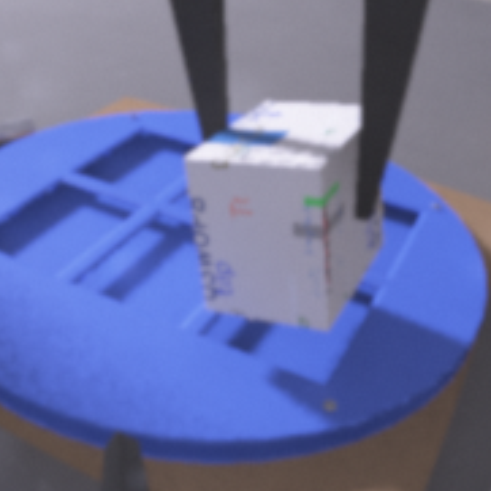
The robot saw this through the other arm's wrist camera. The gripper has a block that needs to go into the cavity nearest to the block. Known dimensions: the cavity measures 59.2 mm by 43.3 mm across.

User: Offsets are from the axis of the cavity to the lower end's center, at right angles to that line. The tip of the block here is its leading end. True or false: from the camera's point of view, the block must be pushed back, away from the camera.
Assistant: True
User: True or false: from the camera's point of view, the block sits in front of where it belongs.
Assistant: True
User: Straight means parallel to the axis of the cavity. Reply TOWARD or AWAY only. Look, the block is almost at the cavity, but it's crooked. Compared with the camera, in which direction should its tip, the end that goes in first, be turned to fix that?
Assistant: AWAY
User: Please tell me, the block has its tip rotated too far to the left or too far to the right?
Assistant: Too far to the right.
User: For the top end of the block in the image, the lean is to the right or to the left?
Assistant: left
